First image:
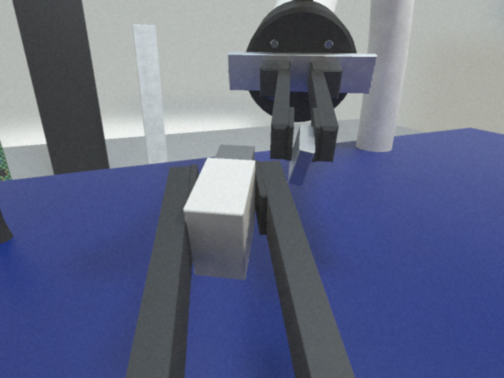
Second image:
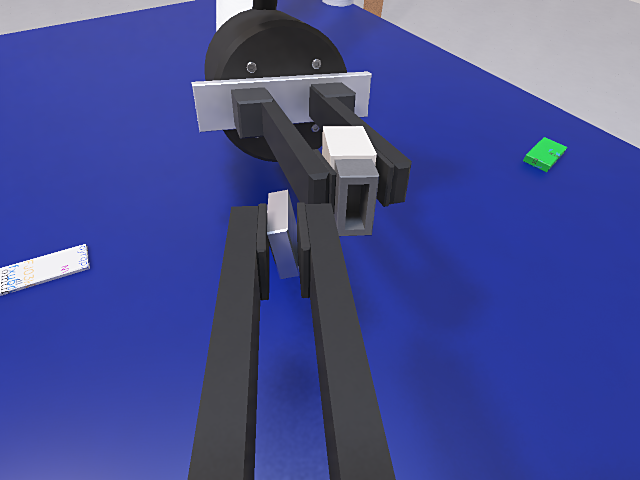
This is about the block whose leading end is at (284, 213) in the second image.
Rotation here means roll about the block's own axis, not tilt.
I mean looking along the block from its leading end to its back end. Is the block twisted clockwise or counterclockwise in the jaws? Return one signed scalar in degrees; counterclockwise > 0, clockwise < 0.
-11
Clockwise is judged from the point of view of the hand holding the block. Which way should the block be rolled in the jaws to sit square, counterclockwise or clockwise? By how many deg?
clockwise, 11 deg
